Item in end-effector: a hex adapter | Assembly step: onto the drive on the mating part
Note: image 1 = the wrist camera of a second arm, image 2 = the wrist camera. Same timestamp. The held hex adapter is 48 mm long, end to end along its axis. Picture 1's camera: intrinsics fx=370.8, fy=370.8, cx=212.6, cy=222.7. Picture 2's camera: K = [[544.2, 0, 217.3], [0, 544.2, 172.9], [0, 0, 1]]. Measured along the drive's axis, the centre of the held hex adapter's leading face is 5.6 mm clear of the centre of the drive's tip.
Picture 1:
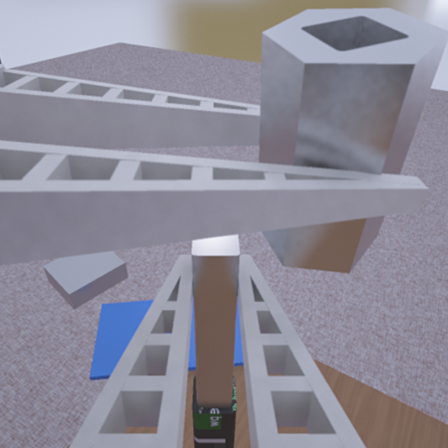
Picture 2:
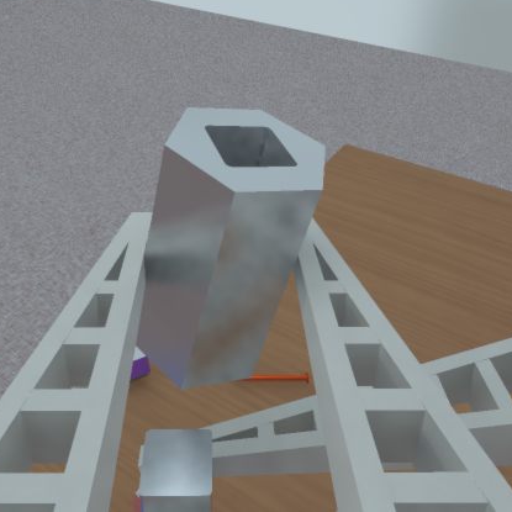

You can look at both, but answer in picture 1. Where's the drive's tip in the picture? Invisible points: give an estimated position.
[215, 241]

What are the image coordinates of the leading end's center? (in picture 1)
[315, 230]

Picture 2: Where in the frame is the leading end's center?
[198, 332]

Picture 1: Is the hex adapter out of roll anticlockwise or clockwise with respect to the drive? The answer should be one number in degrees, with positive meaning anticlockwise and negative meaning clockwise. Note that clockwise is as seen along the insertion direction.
19

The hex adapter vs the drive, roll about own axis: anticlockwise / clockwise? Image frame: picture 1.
Anticlockwise

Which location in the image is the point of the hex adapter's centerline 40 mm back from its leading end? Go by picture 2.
[239, 183]

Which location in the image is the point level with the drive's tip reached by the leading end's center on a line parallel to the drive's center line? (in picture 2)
[198, 350]

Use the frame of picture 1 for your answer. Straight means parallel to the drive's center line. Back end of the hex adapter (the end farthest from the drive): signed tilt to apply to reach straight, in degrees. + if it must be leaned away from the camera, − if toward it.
12°

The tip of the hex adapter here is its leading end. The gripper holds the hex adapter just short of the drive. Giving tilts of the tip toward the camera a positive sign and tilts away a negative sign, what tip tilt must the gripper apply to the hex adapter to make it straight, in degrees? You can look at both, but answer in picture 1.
+12°

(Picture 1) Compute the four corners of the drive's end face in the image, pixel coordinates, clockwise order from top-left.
[193, 228], [237, 228], [240, 255], [191, 255]

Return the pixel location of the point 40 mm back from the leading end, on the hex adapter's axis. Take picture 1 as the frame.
[343, 79]

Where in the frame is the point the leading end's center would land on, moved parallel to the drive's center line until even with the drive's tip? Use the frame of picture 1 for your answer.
[312, 248]

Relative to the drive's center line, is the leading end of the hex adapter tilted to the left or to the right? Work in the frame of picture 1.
Right

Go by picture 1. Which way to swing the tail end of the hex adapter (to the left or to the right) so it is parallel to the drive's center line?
Right

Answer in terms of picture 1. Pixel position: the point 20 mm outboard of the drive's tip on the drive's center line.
[216, 174]

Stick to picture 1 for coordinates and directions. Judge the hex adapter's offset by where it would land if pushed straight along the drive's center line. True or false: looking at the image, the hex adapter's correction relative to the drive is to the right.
False

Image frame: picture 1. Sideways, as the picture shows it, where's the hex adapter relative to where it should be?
Too far right

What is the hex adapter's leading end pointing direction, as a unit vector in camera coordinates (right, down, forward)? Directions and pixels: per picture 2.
[-0.20, 0.82, 0.53]

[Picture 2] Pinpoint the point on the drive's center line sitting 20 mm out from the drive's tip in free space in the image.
[173, 385]

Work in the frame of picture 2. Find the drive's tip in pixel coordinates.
[177, 460]
